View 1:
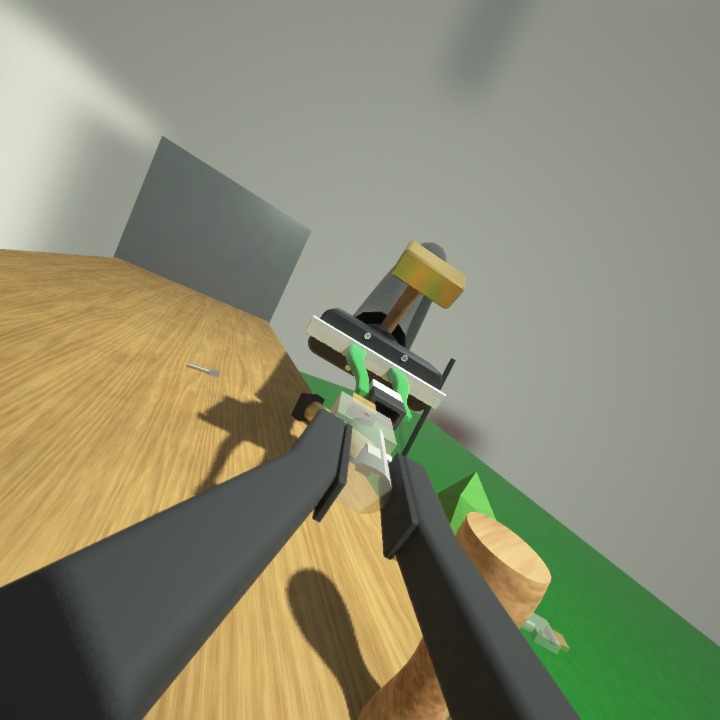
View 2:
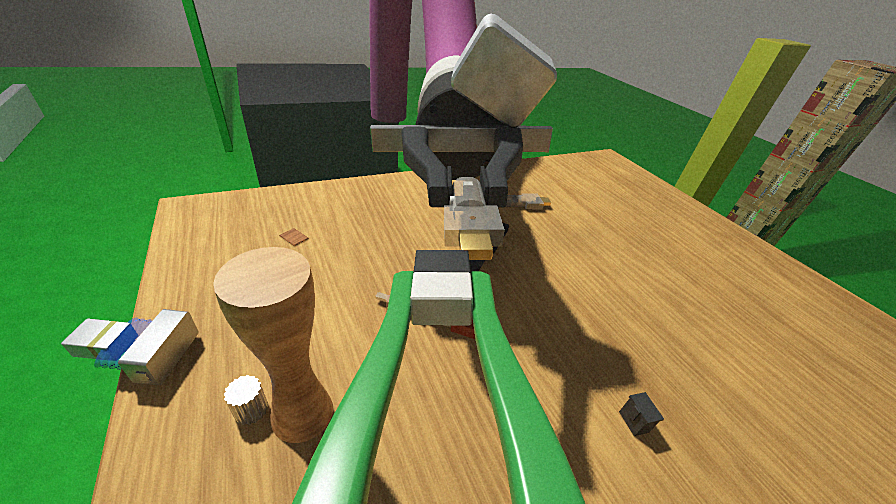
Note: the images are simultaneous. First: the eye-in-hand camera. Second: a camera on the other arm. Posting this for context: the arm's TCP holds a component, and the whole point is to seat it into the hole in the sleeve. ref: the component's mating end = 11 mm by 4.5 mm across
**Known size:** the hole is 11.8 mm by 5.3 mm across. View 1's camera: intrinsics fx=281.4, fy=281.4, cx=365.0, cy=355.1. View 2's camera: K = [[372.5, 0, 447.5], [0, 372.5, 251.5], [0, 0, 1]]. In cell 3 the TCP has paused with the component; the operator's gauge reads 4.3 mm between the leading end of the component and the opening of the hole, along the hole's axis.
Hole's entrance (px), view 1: [384, 412]
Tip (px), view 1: [361, 402]
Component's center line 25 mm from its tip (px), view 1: [361, 429]
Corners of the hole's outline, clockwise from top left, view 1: [376, 401], [399, 414], [392, 424], [369, 411]
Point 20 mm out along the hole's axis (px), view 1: [388, 433]
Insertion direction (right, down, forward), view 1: [0.00, -0.19, 0.98]
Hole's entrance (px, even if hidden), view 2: [442, 262]
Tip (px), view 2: [476, 254]
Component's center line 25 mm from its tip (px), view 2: [471, 219]
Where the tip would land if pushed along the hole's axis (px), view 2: [477, 262]
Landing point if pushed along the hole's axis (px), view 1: [361, 398]
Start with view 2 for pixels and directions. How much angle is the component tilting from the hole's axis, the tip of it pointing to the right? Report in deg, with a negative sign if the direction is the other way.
1
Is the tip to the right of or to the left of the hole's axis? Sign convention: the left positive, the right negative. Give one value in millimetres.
-11.8
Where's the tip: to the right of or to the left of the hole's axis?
Right
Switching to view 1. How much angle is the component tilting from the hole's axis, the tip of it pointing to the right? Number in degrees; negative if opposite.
-1
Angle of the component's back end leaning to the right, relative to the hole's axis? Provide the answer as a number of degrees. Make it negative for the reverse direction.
1
